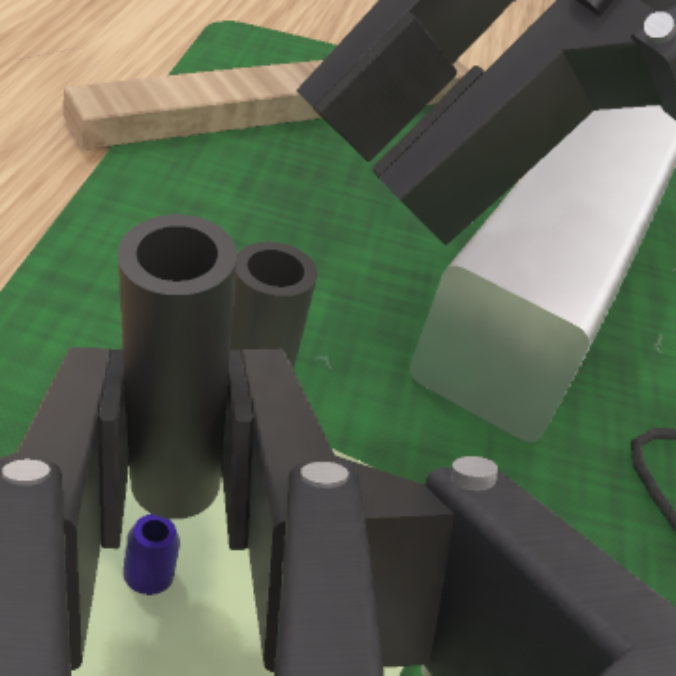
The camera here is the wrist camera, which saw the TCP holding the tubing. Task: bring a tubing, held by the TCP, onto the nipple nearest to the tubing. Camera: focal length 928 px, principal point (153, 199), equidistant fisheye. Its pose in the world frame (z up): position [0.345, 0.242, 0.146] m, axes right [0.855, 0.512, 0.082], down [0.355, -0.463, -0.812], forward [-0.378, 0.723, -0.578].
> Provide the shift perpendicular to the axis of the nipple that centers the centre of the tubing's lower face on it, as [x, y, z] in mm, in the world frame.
[-1.7, -0.9, 0.0]
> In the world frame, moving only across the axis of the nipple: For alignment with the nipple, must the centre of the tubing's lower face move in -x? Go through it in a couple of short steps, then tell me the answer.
Move right ≈ -1.9 mm, along [0.92, 0.39, 0.00]
Move away from the camera ≈ -0.2 mm, along [-0.39, 0.92, 0.00]
x: -1.9 × 0.92 + -0.2 × -0.39 = -1.7 mm
Answer: yes
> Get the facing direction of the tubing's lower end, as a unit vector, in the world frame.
[0.05, 0.11, -0.99]
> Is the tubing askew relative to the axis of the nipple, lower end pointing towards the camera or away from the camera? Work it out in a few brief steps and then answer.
Lower end at (175, 482)
30 mm back along its center line: (176, 352)
If it were straight, that would be at (198, 341)
The difference has a component of 13.1 px towards the camera
At about 5.44 px/mm, that's 13.1 / 5.44 = 2.4 mm
Its top leans asin(2.4 / 30) = 5° that way, so its lower end points away from the camera
Answer: away
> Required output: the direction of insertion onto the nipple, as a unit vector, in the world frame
[0.00, 0.00, -1.00]
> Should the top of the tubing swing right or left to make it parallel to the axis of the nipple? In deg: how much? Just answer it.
right, 5°
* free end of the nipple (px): (155, 530)
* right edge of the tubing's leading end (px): (219, 486)
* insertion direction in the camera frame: [-0.08, 0.81, 0.58]
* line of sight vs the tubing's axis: 33°
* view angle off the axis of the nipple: 34°
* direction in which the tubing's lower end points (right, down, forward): [0.01, 0.77, 0.63]
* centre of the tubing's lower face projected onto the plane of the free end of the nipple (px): (166, 531)
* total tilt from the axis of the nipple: 7°
